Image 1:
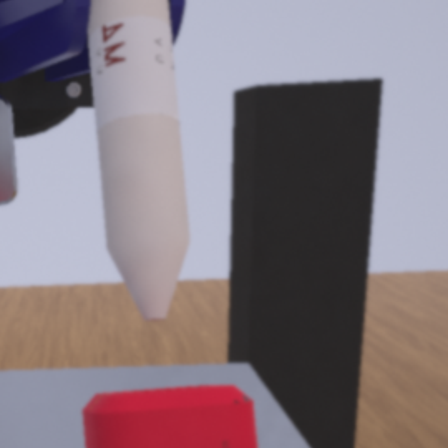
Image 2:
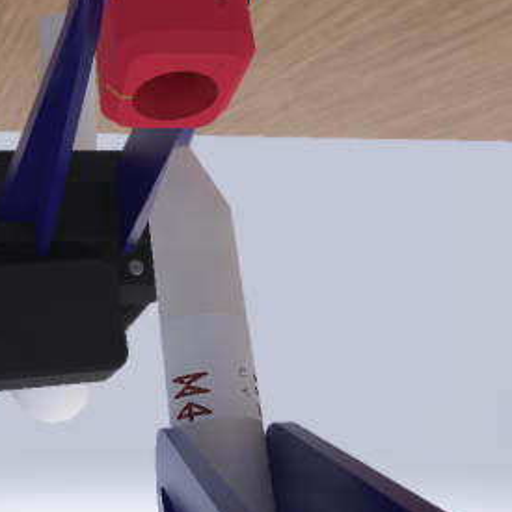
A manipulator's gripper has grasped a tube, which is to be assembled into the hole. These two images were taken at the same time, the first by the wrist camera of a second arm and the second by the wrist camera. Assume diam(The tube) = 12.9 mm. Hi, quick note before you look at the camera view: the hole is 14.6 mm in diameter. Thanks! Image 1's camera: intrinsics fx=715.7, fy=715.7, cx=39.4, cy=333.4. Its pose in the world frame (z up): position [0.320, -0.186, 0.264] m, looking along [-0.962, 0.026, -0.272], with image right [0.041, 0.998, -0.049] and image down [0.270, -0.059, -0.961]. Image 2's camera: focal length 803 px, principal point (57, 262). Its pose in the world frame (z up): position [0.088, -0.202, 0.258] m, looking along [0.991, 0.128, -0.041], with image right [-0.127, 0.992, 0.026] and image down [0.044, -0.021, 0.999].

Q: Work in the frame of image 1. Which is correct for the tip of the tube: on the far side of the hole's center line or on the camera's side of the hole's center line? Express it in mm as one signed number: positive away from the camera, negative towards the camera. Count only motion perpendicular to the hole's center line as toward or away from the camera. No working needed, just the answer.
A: 0.3

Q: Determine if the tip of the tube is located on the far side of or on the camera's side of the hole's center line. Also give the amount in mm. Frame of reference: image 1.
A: Far side, 0.3 mm

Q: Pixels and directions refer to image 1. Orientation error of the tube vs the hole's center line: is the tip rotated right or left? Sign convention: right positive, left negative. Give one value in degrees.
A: 0.0

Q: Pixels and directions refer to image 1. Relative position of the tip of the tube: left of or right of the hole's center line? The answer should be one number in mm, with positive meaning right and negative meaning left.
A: -0.2

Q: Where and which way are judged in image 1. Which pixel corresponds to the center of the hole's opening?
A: (162, 389)

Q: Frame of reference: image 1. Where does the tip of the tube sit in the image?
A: (154, 319)

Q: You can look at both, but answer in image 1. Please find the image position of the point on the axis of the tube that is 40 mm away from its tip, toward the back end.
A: (132, 67)

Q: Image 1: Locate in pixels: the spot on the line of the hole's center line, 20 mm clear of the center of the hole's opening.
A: (150, 259)

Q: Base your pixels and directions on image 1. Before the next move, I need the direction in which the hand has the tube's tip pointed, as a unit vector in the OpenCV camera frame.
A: [0.08, 0.99, -0.07]

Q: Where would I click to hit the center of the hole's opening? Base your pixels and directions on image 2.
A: (175, 97)

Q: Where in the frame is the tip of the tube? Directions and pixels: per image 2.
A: (181, 151)

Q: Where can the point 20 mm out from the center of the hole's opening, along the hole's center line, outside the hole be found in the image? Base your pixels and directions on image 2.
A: (188, 203)

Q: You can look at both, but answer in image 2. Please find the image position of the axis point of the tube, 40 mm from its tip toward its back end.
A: (212, 392)

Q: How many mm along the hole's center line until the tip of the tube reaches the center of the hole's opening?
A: 10.8 mm

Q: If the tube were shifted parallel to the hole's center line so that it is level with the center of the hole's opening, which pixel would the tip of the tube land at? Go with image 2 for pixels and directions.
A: (174, 96)

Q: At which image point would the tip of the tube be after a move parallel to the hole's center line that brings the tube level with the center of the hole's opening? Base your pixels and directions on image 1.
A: (161, 389)
